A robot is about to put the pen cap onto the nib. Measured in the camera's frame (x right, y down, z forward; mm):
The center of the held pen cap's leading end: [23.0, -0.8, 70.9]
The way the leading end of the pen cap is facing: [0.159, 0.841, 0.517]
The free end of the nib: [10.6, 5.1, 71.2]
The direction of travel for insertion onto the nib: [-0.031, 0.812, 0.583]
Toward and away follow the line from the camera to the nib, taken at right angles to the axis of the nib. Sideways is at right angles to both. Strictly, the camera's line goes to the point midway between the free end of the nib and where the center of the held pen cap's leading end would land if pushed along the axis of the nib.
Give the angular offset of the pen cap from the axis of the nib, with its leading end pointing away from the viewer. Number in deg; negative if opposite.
-1

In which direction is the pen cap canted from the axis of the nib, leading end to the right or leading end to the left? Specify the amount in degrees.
Right, 12 degrees

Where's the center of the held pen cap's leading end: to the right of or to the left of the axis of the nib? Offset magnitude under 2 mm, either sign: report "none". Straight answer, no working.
Right

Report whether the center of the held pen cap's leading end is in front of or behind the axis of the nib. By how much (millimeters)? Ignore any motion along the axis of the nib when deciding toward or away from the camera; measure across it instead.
Behind, 6.8 mm
